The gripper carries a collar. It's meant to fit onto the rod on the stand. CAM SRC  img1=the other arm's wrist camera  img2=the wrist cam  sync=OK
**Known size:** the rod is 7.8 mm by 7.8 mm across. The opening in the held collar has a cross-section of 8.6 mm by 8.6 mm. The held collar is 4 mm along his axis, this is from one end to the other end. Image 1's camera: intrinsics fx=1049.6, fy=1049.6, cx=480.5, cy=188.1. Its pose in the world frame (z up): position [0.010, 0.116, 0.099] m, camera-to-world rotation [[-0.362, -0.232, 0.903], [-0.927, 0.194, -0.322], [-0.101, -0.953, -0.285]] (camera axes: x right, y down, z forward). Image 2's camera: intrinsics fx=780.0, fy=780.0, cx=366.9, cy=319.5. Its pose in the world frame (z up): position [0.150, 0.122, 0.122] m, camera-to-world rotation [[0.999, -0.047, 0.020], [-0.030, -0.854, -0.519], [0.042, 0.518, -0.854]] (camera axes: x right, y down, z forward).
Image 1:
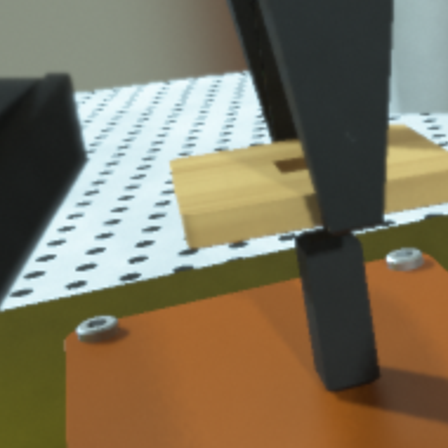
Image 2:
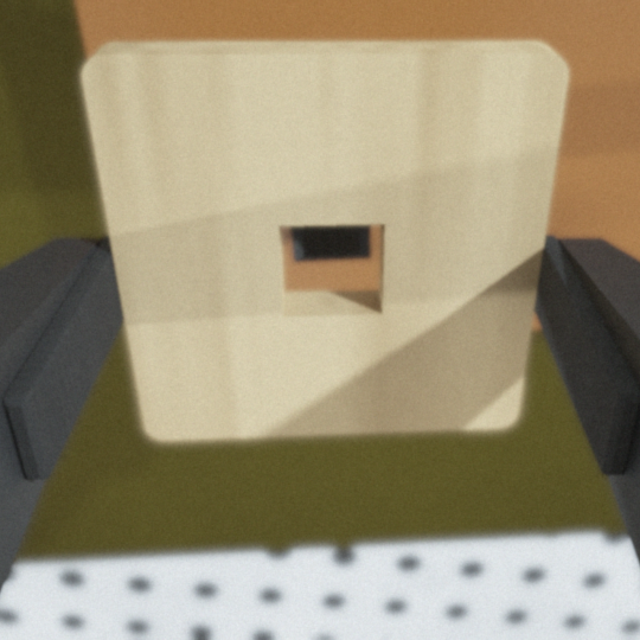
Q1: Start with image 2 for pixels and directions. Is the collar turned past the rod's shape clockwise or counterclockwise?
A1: clockwise
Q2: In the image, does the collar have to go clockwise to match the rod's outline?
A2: No.
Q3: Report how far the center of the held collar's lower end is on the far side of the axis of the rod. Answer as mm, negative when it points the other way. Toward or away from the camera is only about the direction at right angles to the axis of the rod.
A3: -1
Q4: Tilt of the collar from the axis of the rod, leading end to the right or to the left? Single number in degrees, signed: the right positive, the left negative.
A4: -2
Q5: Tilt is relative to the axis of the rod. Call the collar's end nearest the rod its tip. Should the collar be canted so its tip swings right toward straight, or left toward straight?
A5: Right
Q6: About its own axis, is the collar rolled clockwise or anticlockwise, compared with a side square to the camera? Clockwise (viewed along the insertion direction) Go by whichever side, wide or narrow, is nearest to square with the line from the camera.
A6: Clockwise
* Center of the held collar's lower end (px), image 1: [312, 192]
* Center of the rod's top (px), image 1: [326, 233]
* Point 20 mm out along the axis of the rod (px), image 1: [304, 91]
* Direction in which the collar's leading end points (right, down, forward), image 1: [0.10, 0.96, 0.25]
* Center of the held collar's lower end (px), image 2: [331, 248]
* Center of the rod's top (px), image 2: [330, 229]
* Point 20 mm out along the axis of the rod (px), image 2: [330, 343]
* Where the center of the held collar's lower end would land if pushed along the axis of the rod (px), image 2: [330, 220]
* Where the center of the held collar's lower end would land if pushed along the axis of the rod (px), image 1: [319, 234]
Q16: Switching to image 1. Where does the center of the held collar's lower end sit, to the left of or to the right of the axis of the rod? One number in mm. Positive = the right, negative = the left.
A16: -1
